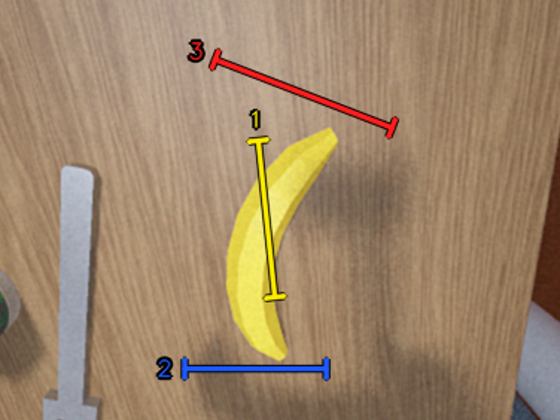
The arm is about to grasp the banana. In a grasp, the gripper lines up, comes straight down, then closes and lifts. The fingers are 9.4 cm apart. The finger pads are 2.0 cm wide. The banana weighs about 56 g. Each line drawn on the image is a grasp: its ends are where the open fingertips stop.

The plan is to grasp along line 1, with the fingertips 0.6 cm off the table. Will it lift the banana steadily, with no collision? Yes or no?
No
